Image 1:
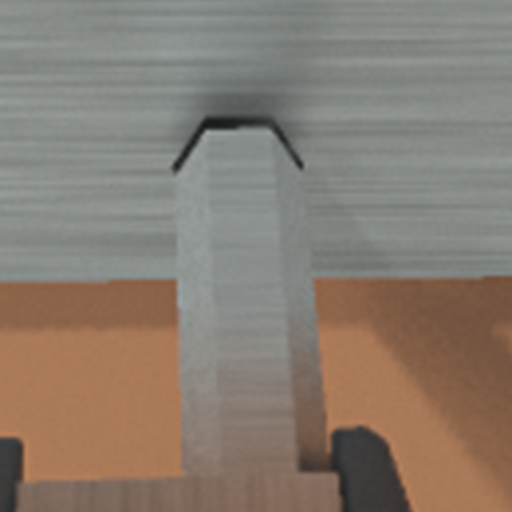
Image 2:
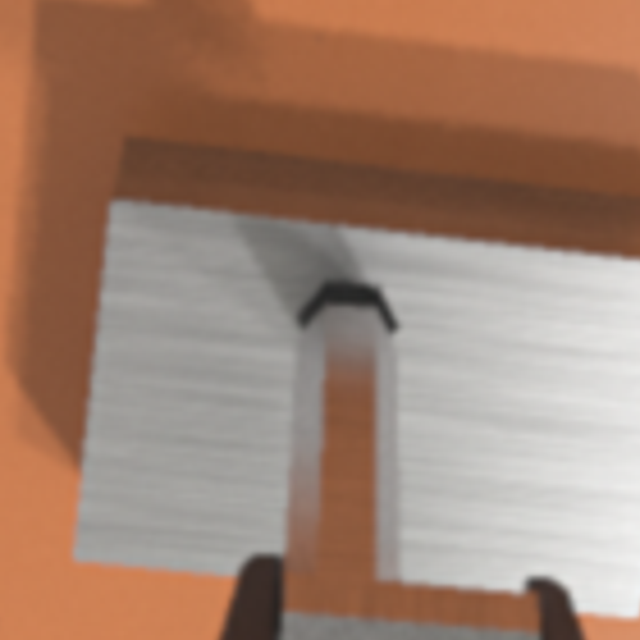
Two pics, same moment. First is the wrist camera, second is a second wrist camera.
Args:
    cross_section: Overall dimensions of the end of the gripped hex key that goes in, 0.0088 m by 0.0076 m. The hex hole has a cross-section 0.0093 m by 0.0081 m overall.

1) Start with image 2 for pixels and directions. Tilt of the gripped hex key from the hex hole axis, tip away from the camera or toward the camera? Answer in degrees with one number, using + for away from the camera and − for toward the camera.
0.0
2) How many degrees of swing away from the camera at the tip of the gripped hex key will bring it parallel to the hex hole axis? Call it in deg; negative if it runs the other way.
0.0
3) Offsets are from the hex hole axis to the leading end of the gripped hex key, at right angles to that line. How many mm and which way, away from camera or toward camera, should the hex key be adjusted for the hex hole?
0.8 mm toward the camera.
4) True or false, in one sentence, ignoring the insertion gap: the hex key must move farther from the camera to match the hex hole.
False, it must not move farther from the camera.
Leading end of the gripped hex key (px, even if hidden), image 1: (238, 172)
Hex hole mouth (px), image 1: (237, 166)
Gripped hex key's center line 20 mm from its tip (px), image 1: (249, 348)
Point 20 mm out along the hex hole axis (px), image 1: (248, 339)
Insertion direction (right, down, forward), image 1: [-0.04, -0.40, 0.92]
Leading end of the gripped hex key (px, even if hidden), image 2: (346, 341)
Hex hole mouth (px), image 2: (347, 322)
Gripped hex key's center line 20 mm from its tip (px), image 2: (344, 478)
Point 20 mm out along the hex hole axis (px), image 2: (345, 456)
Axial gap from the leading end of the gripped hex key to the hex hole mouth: 1.9 mm
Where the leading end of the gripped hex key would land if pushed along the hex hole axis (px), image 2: (346, 329)
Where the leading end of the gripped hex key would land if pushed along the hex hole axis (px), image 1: (237, 156)
